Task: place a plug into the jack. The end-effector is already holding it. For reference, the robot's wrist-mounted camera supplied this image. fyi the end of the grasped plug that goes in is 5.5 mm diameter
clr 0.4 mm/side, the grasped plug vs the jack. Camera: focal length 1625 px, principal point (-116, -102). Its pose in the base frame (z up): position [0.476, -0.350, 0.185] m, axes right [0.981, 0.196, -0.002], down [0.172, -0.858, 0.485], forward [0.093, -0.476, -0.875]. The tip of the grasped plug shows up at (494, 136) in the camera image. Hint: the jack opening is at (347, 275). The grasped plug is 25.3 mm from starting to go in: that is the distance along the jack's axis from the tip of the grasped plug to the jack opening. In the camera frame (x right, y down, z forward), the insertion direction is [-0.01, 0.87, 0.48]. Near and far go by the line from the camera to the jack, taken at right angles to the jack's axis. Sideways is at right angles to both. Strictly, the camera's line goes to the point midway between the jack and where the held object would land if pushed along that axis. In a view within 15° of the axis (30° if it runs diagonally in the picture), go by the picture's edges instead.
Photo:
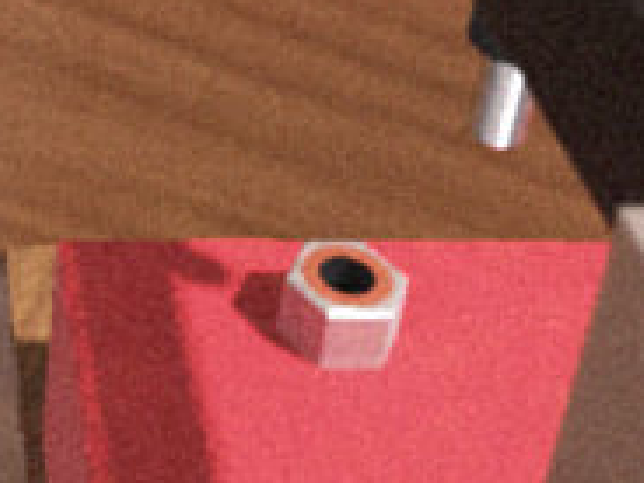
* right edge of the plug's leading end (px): (515, 141)
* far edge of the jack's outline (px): (351, 257)
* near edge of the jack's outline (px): (342, 293)
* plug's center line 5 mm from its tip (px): (504, 93)
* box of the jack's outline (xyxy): [317, 256, 376, 295]
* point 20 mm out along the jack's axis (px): (375, 126)
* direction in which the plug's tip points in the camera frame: [-0.01, 0.88, 0.48]
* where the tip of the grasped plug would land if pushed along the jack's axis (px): (448, 331)
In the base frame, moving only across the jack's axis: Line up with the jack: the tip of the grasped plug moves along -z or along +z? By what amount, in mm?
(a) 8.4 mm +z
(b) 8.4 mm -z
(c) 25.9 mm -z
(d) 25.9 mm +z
b
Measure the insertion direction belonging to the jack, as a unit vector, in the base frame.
[0.19, -0.98, 0.00]
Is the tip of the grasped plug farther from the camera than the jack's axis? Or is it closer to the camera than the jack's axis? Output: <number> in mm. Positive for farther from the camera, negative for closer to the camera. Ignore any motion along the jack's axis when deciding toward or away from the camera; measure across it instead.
-4.5
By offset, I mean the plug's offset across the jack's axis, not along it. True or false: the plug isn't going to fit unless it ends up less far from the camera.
False
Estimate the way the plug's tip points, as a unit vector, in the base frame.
[0.18, -0.98, 0.00]
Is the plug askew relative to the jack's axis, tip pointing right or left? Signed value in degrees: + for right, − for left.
-0.3
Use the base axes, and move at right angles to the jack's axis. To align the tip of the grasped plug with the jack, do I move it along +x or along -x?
-x
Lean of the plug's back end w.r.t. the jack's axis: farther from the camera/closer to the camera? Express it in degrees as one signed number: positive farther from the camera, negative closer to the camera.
0.3
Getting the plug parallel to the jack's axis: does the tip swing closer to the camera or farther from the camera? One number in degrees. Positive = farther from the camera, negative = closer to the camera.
0.3
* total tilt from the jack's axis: 0.4°
